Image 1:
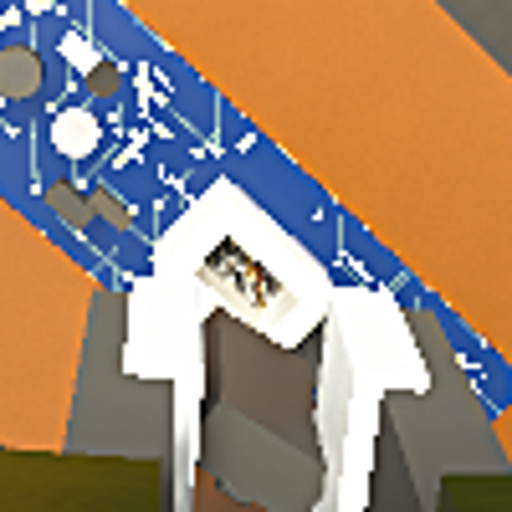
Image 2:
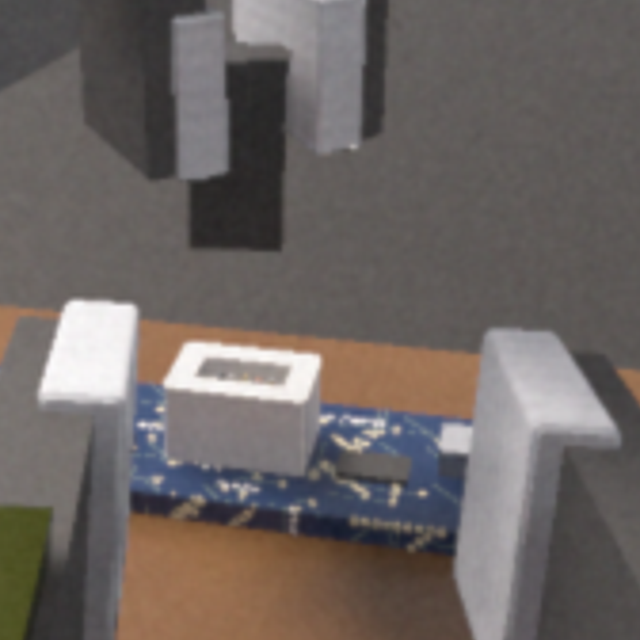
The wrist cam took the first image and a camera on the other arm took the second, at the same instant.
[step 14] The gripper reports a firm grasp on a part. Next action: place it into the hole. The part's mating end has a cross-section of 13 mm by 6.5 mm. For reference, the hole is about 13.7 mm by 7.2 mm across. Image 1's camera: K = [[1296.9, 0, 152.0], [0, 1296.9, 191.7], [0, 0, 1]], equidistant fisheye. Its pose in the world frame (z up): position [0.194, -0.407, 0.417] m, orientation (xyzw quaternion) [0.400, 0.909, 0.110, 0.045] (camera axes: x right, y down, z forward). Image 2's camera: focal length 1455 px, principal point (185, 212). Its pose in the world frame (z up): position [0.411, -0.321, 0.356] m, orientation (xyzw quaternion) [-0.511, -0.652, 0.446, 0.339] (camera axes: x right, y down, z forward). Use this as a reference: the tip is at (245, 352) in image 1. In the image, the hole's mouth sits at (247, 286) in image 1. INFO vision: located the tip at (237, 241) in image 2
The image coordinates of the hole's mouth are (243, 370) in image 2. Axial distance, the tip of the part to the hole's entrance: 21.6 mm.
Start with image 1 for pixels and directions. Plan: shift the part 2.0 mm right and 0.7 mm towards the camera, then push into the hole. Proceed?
Not yet. Roll the part 8 degrees clockwise, as seen from its rear end. Then make that move, and push it straight in.
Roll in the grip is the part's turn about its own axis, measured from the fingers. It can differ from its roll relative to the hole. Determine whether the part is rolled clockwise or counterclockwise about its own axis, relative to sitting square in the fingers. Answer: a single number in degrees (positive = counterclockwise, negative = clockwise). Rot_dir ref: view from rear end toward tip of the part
-31
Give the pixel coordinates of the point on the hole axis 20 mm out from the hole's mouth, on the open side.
(260, 338)
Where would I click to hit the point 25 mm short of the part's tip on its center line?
(257, 449)
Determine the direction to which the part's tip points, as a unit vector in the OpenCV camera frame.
[0.02, -0.27, 0.96]
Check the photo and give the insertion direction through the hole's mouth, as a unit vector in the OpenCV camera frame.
[-0.01, -0.24, 0.97]
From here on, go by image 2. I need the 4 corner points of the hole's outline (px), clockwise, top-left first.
(204, 355), (293, 364), (284, 387), (193, 377)
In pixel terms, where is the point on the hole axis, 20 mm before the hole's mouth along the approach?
(244, 247)
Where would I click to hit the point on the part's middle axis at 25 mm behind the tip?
(236, 74)
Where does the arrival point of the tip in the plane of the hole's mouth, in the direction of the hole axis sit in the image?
(237, 376)
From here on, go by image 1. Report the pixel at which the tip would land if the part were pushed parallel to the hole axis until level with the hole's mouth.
(233, 294)
